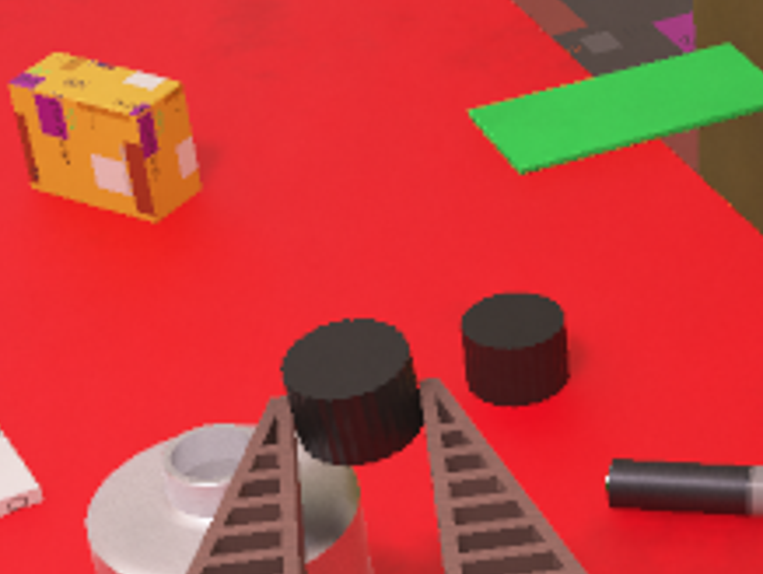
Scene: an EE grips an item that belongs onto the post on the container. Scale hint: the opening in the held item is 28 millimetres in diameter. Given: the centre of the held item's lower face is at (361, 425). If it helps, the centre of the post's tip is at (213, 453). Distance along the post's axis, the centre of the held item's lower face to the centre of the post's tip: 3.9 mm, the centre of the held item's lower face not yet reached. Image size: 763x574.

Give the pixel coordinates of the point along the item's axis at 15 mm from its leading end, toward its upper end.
(349, 377)

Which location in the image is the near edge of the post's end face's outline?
(217, 482)

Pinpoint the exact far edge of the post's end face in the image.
(210, 424)

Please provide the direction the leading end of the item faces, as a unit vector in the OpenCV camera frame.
[0.13, 0.72, 0.68]

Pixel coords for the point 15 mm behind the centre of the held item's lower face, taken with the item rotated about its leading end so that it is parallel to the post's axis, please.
(354, 374)

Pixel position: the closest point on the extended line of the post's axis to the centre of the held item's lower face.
(211, 440)

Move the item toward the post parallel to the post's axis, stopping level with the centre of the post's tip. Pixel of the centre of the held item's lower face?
(363, 437)

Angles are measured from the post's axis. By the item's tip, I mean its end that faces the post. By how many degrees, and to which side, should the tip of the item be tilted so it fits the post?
5° to the left

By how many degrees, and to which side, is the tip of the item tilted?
5° to the right

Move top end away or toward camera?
away

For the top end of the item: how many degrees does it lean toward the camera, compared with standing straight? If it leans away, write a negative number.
+3°

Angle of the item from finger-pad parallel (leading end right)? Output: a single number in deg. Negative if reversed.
5
